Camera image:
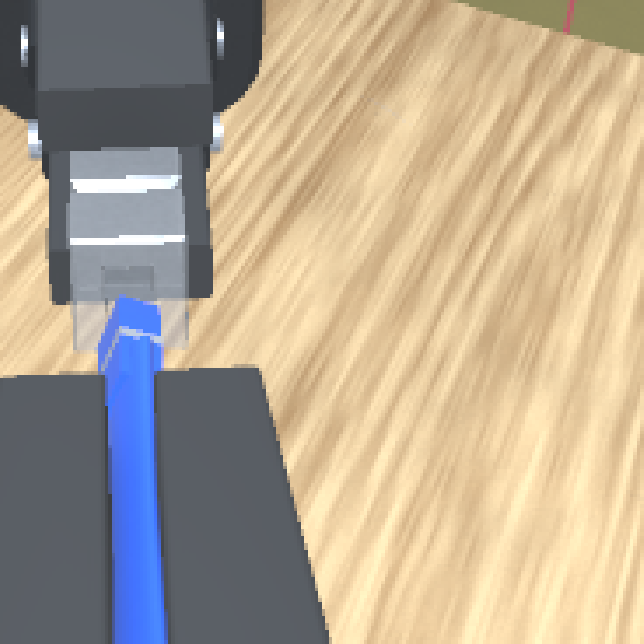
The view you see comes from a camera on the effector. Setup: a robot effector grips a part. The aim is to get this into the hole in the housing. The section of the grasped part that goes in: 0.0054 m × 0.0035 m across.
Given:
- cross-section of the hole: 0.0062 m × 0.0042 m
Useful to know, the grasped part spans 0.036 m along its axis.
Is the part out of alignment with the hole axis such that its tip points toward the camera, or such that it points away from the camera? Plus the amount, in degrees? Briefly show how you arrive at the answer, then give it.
Tip at (128, 324)
20 mm back along its center line: (135, 518)
If it were straight, that would be at (135, 518)
The difference has a component of 0.0 px toward the camera
At about 10.94 px/mm, that's 0.0 / 10.94 = 0.0 mm
Its rear end leans asin(0.0 / 20) = 0° that way
Answer: 0°
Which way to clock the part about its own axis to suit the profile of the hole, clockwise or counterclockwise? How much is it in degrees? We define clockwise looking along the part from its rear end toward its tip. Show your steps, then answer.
Across its tip, its midline runs from (107, 319) to (148, 329)
Matched to the hole, that would run from (106, 325) to (149, 323)
So it's rolled about 21° clockwise
Answer: counterclockwise, 21°
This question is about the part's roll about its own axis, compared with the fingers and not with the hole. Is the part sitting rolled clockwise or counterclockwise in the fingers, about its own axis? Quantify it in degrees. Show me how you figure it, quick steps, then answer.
Across its tip, its midline runs from (107, 319) to (148, 329)
Square in the fingers, that would run from (106, 325) to (149, 323)
So it's rolled about 21° clockwise
Answer: clockwise, 21°
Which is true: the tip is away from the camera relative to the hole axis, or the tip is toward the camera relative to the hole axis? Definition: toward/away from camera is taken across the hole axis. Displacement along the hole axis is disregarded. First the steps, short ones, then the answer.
Tip at (128, 324), hole at (129, 297)
Gap along the axis ≈ 7.6 mm
Pushed straight in, it lands at (125, 263)
Its miss has a component of 33.5 px toward the camera
Scale that way ≈ 9.54 px/mm
Offset = 33.5 / 9.54 = 3.5 mm
Answer: toward
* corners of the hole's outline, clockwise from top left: (104, 268), (153, 266), (155, 325), (106, 327)
